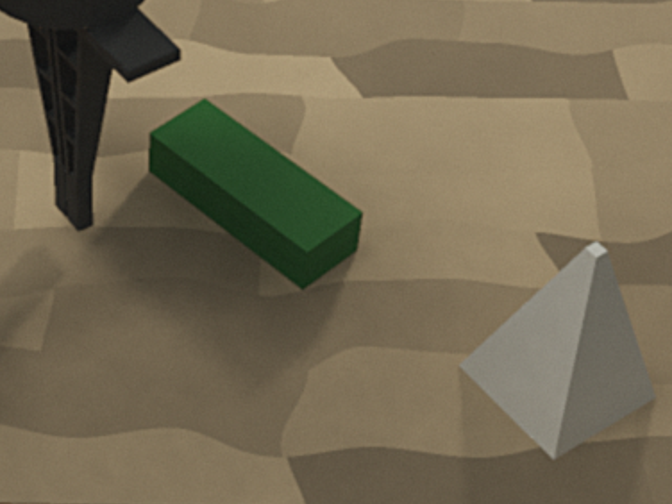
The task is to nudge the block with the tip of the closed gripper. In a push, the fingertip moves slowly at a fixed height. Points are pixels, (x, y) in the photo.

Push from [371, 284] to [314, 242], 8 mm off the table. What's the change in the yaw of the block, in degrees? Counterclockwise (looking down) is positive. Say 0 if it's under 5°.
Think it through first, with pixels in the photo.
In the photo, it goes mostly left.
The center of mass is at [252, 190]. Projected to the push's height, it's at [251, 196].
The push's line passes through the center of mass.
Pushing left, through the center of mass, slides it with almost no turn.
Answer: 0
